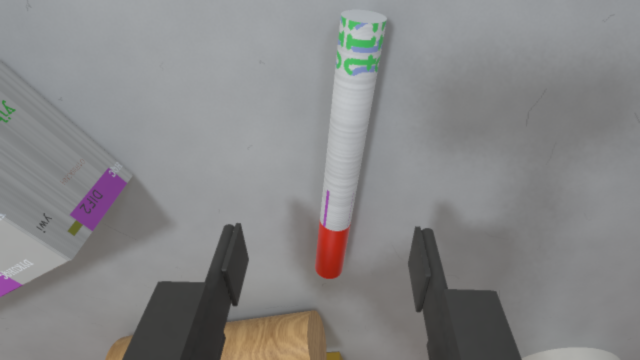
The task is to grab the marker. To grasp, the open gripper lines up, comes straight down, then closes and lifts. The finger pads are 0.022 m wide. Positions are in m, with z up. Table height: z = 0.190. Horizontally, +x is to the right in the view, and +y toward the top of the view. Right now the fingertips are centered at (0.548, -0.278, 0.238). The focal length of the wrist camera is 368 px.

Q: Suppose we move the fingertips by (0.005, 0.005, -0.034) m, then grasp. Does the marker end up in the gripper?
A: No.

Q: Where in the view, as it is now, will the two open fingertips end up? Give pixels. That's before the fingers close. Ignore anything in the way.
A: (270, 178) and (412, 180)
